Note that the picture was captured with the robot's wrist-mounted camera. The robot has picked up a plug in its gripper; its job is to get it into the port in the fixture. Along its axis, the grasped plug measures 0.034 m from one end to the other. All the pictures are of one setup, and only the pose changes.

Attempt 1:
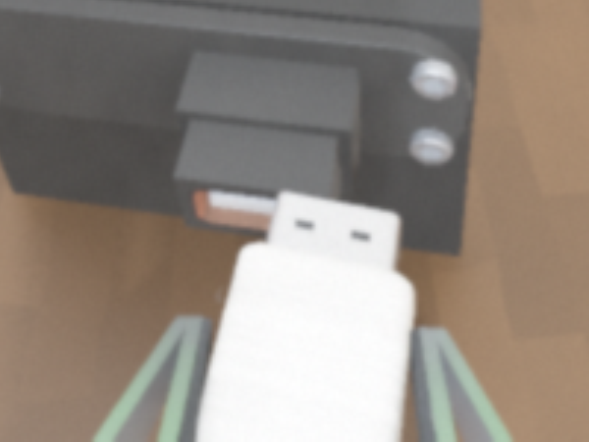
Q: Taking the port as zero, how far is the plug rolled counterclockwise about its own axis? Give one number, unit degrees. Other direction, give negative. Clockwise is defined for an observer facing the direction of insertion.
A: 1

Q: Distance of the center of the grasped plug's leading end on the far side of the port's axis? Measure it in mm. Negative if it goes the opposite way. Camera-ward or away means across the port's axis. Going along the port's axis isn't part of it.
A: -8

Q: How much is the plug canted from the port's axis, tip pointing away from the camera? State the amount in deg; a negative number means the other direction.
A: -2

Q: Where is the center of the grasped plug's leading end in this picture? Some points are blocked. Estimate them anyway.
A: [339, 215]

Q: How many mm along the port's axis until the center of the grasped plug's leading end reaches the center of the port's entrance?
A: 2 mm

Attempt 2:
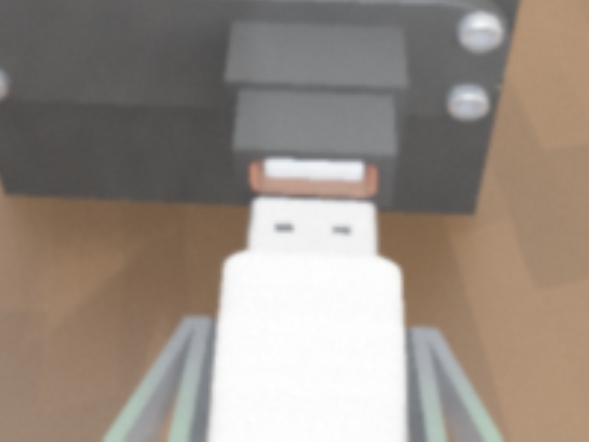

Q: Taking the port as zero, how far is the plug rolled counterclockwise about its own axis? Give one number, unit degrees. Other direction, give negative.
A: 0

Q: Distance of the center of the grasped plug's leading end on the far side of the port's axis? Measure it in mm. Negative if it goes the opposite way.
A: 0

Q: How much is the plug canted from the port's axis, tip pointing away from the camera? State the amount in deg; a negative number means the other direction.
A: 0

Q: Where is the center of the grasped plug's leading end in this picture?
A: [313, 215]

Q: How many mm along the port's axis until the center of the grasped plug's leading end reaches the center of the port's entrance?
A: 5 mm
